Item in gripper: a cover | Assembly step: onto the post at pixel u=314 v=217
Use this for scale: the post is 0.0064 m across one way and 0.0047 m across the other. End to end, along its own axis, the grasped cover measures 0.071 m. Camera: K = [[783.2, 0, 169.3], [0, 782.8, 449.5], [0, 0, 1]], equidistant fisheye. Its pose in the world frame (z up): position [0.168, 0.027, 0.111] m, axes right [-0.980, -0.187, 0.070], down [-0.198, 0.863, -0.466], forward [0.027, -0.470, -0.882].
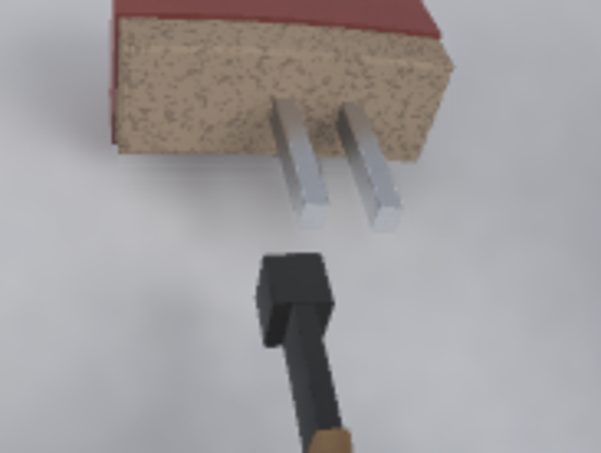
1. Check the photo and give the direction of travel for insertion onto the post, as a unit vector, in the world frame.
[0.27, -0.96, 0.00]
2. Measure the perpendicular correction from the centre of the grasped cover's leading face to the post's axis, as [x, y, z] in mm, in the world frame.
[-7.3, -2.0, -1.4]
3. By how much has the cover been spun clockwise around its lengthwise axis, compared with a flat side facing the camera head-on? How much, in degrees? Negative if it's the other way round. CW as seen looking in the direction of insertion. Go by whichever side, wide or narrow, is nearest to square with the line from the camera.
17
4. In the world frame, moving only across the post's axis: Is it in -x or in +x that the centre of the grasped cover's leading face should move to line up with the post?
-x
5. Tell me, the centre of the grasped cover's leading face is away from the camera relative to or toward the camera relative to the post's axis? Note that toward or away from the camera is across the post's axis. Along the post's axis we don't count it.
toward
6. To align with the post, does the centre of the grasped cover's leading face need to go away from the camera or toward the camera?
away
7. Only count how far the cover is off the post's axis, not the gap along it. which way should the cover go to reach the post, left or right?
right
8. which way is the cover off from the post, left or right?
left
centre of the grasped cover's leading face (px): [287, 275]
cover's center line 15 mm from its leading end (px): [304, 354]
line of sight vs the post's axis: 48°
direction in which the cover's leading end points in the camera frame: [-0.08, -0.88, 0.46]
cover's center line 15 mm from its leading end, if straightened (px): [304, 354]
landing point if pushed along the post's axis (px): [272, 210]
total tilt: 0°
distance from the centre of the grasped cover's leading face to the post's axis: 7.7 mm
